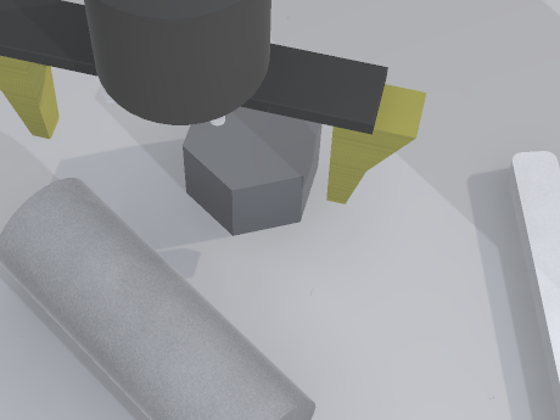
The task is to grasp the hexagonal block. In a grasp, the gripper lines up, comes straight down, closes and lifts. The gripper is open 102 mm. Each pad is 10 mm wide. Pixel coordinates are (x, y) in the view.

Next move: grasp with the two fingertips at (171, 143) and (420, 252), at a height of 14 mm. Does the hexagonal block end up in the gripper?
Yes.
